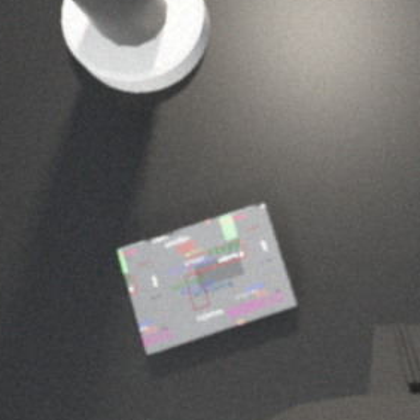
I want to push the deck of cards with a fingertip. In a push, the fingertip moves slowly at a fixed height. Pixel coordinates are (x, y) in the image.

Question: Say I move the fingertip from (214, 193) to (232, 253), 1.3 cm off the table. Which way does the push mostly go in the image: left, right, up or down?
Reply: down

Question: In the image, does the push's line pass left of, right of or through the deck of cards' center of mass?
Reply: Right of it

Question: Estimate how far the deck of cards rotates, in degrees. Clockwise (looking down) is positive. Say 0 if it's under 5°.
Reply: 25
